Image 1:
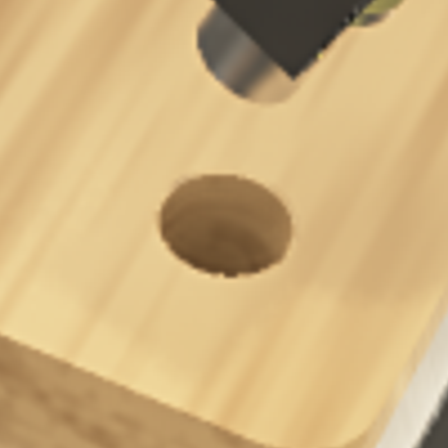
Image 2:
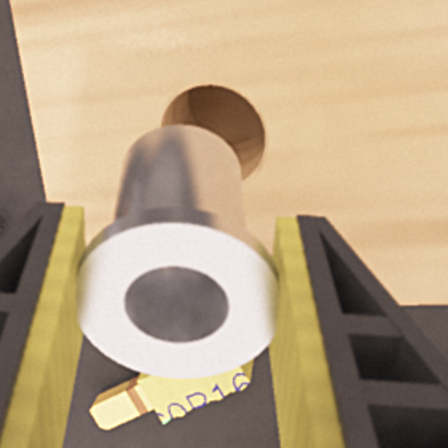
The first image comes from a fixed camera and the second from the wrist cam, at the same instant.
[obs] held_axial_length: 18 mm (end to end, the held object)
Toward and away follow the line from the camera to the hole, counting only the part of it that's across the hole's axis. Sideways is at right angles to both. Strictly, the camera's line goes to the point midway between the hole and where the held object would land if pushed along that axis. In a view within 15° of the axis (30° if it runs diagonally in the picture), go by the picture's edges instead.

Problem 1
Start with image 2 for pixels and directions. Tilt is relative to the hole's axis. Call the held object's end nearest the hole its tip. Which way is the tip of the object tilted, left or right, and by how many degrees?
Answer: Left, 17 degrees
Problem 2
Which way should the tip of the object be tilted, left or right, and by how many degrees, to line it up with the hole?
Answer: Right, 17 degrees
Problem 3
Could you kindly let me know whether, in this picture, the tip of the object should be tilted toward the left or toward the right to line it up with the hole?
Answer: The tip should be tilted toward the right.
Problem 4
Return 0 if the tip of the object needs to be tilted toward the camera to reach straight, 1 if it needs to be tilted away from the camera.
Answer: 1
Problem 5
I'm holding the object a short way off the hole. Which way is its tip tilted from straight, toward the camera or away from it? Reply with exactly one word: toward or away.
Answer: toward
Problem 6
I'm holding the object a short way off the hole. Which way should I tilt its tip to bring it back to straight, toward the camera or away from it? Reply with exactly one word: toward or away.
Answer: away
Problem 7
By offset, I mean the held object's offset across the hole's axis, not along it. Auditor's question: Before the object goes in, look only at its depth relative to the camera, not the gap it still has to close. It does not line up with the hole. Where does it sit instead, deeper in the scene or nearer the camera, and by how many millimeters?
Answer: Nearer the camera, 3 mm
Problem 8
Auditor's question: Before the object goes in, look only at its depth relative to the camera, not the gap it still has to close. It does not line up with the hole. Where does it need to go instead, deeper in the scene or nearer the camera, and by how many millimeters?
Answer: Deeper in the scene, 3 mm
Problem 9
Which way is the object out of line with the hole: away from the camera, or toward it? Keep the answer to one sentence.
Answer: It is out of line toward the camera.
